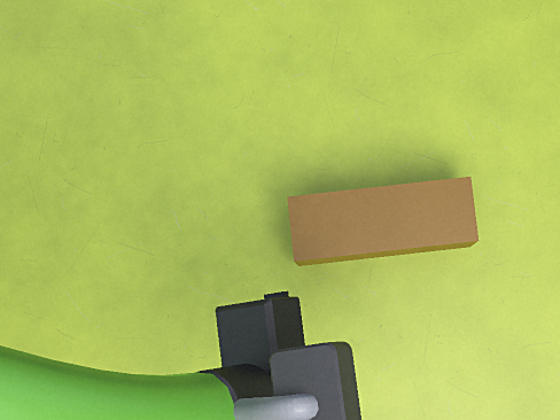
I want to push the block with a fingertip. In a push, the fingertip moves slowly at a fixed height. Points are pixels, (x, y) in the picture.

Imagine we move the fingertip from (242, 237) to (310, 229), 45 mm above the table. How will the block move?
It slides along with almost no turn.

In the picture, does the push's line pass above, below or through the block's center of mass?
Through it

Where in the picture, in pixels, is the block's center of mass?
(381, 222)

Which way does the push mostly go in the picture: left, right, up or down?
right
